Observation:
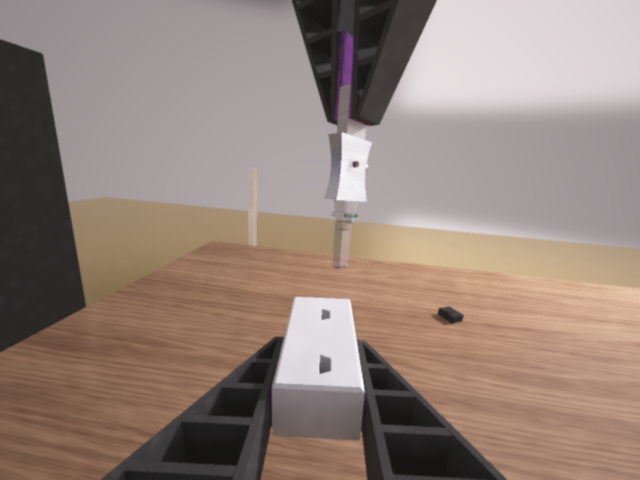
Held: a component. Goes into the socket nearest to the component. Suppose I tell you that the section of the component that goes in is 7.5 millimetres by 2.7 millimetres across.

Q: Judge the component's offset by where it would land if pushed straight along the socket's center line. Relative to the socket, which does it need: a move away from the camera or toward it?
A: away
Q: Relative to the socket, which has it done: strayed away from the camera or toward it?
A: toward
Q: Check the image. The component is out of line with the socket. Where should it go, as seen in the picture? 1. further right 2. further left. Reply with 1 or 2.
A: 2
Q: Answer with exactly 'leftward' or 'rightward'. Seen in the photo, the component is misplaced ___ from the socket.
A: rightward
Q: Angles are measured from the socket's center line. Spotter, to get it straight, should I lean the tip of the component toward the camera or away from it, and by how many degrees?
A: Away from the camera, 7°
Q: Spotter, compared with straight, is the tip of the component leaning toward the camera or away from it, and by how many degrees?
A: Toward the camera, 7°
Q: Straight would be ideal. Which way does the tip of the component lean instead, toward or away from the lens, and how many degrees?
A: Toward the lens, 7°
